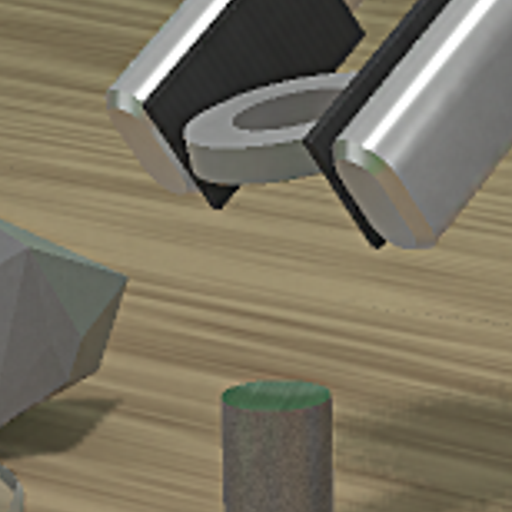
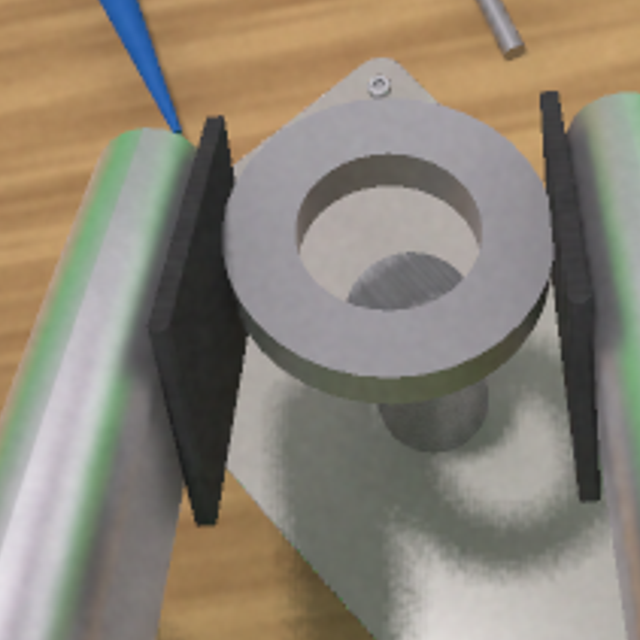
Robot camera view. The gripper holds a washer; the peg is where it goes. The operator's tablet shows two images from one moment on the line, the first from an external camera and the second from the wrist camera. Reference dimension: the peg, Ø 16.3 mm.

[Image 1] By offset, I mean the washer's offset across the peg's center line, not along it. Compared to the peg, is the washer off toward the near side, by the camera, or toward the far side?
Toward the far side, 5.5 mm.
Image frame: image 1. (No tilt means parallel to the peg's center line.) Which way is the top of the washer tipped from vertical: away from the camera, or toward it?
toward
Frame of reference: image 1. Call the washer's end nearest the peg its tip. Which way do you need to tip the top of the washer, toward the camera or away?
away
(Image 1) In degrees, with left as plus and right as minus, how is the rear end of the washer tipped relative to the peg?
+11°
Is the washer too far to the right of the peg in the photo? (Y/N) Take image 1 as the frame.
Y
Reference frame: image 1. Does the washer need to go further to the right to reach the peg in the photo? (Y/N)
N
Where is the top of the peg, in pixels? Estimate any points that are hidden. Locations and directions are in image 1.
[276, 395]
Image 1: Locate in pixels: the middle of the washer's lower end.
[303, 146]
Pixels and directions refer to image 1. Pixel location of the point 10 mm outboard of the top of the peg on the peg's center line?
[274, 330]
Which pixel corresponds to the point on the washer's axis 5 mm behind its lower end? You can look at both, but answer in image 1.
[295, 114]
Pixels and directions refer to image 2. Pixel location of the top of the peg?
[410, 312]
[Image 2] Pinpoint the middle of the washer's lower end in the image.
[389, 260]
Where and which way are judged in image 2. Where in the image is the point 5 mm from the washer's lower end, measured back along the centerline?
[388, 233]
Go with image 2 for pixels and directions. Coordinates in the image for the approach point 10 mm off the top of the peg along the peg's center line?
[402, 284]
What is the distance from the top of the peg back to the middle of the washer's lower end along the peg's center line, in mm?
36.3
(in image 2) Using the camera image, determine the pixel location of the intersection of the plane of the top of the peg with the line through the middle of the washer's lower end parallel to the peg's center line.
[419, 367]
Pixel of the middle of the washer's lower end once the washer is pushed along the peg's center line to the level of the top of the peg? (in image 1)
[308, 384]
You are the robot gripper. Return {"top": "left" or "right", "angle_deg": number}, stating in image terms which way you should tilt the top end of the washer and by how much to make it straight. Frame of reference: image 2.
{"top": "left", "angle_deg": 7}
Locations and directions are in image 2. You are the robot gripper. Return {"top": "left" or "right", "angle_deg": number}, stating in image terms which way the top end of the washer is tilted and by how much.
{"top": "right", "angle_deg": 7}
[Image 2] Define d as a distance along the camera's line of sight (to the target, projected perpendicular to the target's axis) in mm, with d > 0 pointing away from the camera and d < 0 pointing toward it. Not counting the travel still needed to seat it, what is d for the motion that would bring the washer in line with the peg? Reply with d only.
7.3
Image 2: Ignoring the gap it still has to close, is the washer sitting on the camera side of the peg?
Yes
